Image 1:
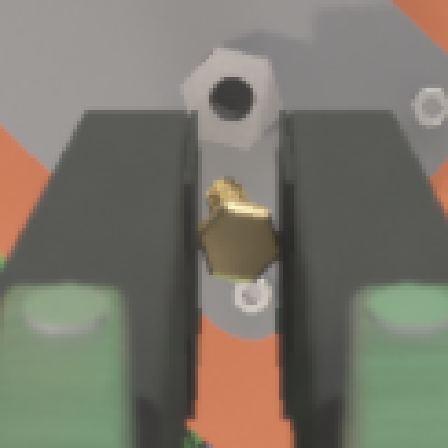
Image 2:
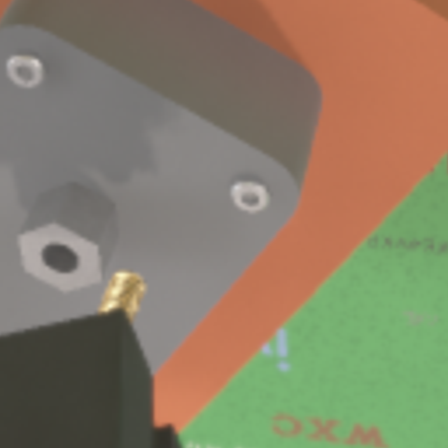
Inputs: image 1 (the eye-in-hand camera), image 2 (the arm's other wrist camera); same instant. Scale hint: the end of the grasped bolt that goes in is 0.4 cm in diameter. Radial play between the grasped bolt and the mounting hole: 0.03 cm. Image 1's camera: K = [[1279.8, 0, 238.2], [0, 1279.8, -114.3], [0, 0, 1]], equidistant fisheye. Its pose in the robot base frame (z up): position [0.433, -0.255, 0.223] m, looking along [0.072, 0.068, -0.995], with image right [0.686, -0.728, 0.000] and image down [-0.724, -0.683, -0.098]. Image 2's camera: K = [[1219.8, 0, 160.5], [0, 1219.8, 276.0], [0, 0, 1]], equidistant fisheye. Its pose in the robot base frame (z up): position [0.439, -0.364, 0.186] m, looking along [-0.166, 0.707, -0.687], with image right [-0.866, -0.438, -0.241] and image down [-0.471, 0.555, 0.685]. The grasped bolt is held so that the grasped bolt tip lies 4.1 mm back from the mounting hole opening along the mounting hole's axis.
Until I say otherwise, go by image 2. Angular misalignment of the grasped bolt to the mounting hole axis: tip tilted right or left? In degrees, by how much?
Unclear from this view: somewhere between 7° left and 21° right. A closer look or another angle would help.
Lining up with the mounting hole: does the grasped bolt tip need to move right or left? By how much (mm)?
Left, 8.2 mm
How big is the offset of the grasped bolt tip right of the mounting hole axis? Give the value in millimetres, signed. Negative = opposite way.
+8.2
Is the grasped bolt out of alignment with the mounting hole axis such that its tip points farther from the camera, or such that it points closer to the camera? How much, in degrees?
Unclear from this view: somewhere between 11° closer and 17° farther. A closer look or another angle would help.
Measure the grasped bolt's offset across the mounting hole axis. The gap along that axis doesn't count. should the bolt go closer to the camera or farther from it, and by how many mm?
farther from the camera, 5.0 mm
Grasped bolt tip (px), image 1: (226, 196)
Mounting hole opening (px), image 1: (232, 99)
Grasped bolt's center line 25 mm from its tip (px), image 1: (239, 243)
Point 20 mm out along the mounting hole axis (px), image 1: (231, 114)
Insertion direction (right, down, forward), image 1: [0.00, 0.10, 1.00]
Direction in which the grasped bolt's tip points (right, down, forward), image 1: [-0.05, 0.09, 0.99]
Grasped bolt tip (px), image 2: (129, 283)
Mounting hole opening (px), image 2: (60, 258)
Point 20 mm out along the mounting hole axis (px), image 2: (3, 387)
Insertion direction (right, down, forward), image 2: [0.24, -0.69, 0.69]
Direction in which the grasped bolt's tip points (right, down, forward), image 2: [0.25, -0.65, 0.72]
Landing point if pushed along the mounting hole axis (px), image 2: (138, 258)
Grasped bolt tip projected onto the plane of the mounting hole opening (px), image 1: (227, 191)
